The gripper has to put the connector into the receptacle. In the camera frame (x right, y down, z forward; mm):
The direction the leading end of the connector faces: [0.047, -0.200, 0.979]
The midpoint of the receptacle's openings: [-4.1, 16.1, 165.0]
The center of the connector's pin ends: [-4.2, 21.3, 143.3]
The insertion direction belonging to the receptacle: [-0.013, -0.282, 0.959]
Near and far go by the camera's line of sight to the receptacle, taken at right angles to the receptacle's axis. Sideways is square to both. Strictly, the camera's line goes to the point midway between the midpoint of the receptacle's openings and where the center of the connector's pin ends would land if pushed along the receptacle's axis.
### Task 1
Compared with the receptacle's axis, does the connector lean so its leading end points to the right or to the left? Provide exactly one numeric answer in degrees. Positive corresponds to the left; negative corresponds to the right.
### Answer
-4

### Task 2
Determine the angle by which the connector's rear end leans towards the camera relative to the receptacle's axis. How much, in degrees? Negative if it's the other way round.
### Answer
5

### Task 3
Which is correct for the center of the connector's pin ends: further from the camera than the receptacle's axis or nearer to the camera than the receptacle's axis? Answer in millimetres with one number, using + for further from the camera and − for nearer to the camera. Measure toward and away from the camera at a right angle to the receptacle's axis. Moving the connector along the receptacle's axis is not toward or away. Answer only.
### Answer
-1.1

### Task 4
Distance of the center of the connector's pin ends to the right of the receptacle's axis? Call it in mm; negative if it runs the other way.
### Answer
-0.5
